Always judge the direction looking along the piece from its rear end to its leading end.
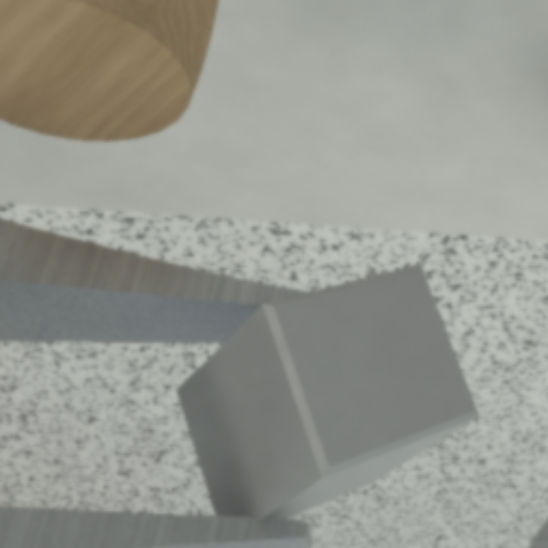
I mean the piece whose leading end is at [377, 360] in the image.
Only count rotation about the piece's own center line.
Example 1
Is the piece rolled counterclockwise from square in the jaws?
no
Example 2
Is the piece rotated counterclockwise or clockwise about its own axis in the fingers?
clockwise
